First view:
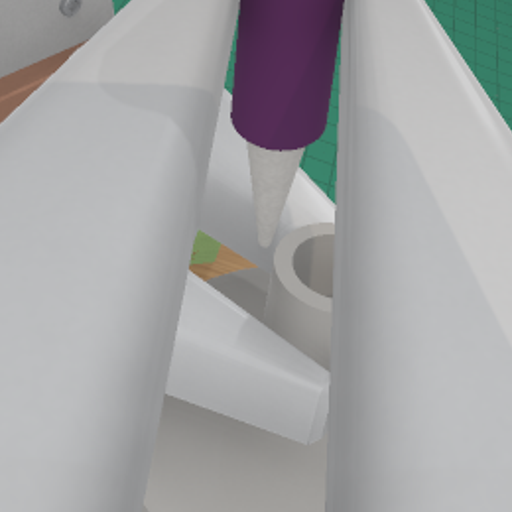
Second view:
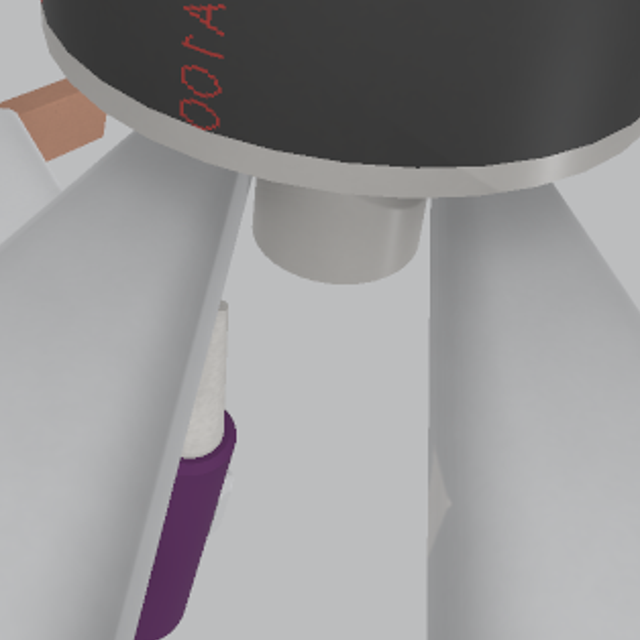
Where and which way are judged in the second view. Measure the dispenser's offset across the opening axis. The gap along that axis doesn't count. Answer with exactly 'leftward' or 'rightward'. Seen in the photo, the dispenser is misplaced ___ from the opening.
leftward
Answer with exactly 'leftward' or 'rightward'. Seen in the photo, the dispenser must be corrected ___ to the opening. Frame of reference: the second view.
rightward
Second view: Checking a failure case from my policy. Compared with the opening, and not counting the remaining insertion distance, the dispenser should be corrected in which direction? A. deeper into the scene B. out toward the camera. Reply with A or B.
A
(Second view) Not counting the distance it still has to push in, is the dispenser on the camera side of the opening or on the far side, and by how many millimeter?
On the camera side, 6 mm.
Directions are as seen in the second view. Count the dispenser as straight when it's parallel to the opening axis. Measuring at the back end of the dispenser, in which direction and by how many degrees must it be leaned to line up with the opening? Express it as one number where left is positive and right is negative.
-8°
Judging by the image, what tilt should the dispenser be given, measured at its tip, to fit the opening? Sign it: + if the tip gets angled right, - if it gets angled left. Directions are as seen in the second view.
-8°
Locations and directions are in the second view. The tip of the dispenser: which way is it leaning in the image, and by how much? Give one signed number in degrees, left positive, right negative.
-8°
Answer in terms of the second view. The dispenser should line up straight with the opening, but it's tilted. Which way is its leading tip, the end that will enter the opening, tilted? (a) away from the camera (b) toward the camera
b
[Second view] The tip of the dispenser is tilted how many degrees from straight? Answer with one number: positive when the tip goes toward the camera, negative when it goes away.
+3°
